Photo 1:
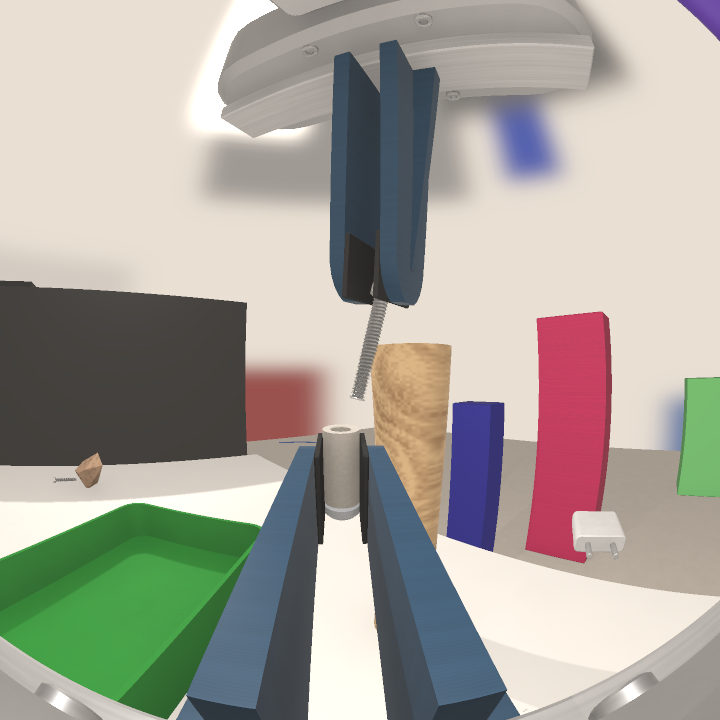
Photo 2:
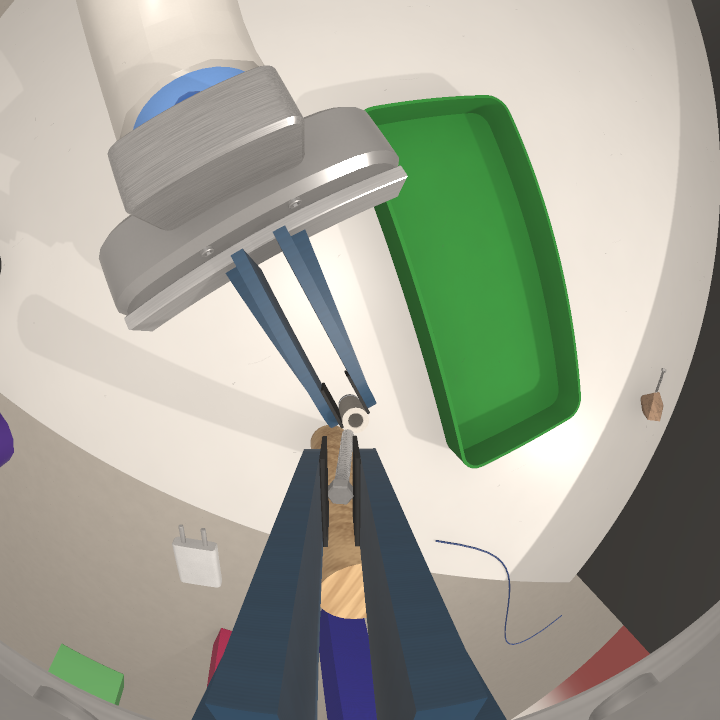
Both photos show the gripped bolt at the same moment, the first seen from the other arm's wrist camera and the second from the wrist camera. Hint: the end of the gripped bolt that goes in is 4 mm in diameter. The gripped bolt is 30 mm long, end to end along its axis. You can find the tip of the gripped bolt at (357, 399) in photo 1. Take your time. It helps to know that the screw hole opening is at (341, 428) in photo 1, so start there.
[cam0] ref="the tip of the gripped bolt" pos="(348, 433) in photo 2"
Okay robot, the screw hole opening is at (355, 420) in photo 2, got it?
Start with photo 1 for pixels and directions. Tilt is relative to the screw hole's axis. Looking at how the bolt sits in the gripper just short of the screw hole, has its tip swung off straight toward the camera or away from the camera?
Its tip has swung 8° toward the camera.
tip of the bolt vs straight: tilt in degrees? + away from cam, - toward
-8°
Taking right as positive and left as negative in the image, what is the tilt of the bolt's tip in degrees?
-14°
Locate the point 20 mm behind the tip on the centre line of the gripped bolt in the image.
(375, 321)
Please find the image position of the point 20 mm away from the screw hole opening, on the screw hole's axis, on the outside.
(340, 347)
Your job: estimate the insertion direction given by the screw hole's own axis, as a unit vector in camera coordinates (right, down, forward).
[0.00, 1.00, 0.07]
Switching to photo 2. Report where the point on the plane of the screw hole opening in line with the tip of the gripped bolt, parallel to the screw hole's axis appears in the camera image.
(346, 427)
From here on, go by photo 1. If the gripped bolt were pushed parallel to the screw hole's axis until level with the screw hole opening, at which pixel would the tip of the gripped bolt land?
(357, 428)
